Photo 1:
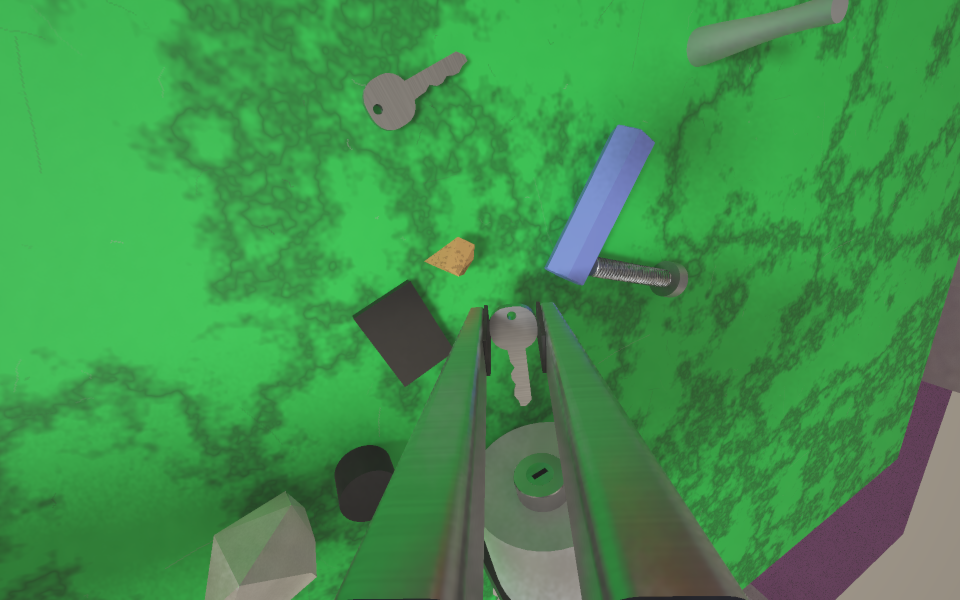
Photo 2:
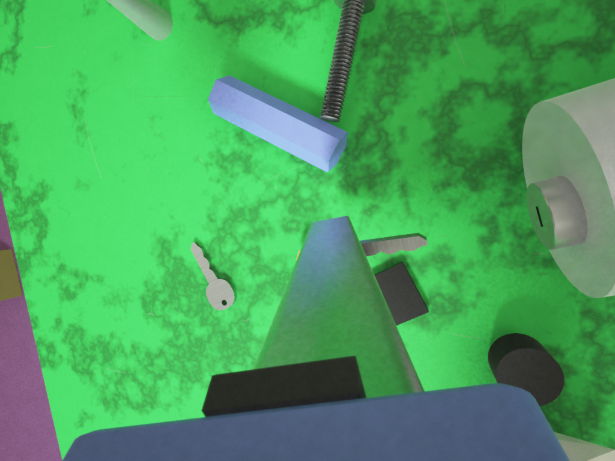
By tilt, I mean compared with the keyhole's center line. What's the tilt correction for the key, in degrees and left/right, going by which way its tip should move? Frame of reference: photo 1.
5° right
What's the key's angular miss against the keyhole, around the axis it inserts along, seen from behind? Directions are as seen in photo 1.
29 degrees clockwise
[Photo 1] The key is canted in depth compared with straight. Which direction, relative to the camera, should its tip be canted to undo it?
Away from the camera
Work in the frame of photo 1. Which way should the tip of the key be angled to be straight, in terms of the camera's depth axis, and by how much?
Away from the camera, 4°
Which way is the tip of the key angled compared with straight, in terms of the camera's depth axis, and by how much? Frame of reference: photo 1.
Toward the camera, 4°
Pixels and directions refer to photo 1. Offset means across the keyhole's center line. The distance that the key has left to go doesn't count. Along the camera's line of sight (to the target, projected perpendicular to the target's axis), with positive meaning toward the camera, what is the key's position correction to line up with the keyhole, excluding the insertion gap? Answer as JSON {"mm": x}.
{"mm": 1}
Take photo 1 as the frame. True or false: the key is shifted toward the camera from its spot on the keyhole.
False
